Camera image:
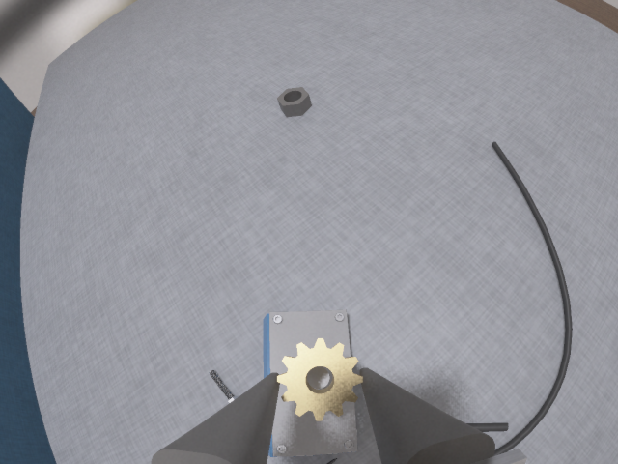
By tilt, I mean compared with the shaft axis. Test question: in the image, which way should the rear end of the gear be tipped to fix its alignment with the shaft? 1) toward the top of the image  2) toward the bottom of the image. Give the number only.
1

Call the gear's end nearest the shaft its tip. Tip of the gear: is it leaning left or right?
Right.
